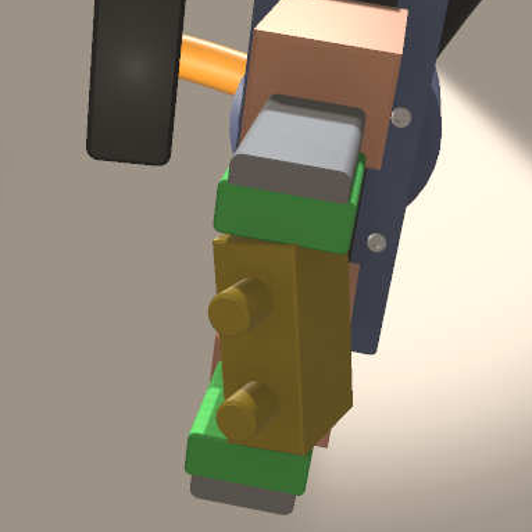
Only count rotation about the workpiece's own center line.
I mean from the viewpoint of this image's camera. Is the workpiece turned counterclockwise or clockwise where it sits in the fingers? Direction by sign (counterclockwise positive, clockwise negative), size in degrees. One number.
13
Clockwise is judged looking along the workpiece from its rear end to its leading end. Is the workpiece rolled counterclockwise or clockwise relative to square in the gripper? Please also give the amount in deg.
clockwise, 13 degrees
